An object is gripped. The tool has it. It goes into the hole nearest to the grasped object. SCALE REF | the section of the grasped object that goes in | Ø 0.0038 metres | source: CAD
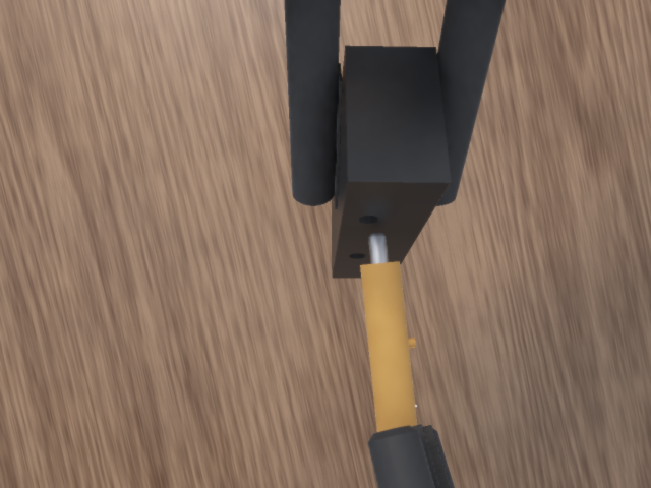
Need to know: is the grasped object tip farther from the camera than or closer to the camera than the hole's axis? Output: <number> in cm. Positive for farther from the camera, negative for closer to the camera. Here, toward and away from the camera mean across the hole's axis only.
0.5

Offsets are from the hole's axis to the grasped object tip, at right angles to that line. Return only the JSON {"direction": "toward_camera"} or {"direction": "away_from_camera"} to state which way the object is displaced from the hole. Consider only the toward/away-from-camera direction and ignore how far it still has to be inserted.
{"direction": "away_from_camera"}

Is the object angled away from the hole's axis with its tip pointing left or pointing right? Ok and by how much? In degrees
4° left

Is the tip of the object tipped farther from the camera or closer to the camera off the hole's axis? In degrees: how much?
17° closer

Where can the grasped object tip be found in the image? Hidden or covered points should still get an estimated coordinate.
[376, 233]

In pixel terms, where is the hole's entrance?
[368, 219]

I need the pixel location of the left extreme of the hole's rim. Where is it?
[358, 220]

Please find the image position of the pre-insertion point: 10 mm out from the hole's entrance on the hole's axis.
[370, 265]

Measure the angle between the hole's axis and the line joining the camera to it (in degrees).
67

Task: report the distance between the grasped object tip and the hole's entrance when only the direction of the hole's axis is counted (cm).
0.1

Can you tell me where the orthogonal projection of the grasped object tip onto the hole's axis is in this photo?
[368, 225]

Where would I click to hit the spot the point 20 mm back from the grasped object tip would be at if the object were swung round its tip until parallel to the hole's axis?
[380, 325]

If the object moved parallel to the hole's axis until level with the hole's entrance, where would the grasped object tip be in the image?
[376, 227]

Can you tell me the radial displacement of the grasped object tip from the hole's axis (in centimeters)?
0.5
